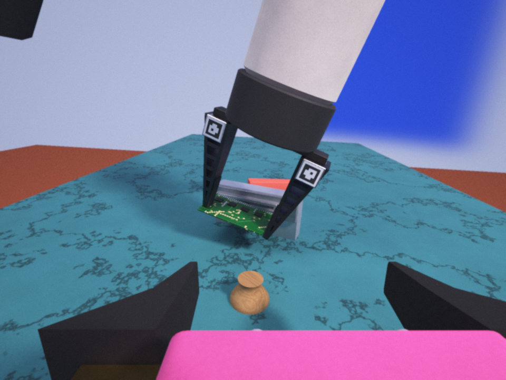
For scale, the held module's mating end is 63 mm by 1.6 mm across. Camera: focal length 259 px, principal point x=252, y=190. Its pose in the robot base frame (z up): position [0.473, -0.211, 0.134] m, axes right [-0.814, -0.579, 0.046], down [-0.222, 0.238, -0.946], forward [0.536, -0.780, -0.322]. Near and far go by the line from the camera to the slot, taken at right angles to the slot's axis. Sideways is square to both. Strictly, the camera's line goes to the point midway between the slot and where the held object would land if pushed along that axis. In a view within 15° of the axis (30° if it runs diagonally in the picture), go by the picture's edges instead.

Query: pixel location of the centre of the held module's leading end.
x=245, y=203
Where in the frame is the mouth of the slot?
x=244, y=202
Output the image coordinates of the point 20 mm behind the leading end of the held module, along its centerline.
x=237, y=212
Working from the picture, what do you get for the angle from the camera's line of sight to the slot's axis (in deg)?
33
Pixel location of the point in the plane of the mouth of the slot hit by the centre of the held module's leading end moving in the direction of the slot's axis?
x=246, y=202
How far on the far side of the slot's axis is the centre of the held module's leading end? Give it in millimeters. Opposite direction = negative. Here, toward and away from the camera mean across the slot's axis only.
-2
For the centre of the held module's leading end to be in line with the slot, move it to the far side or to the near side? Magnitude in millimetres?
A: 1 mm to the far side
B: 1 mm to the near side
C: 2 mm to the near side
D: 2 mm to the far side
D
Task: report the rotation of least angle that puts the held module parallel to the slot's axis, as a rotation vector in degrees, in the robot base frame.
[3, 1, -5]
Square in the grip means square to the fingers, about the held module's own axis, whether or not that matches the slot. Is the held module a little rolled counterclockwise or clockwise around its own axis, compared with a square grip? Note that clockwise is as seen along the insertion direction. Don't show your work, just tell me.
Counterclockwise
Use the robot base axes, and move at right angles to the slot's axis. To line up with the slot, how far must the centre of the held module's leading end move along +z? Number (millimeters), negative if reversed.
0
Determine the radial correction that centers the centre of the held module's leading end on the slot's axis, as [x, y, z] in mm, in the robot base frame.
[2.8, 0.6, -0.1]
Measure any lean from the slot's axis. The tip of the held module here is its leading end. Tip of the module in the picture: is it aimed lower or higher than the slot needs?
higher
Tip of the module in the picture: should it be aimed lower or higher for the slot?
lower
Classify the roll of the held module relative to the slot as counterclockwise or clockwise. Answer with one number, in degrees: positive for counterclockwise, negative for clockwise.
-12
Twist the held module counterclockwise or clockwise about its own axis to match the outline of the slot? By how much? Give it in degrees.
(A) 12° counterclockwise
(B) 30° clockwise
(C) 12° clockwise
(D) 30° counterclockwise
A
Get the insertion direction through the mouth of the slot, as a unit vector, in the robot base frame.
[0.20, -0.98, 0.00]
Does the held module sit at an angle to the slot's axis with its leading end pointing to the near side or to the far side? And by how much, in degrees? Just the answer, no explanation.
1° to the far side
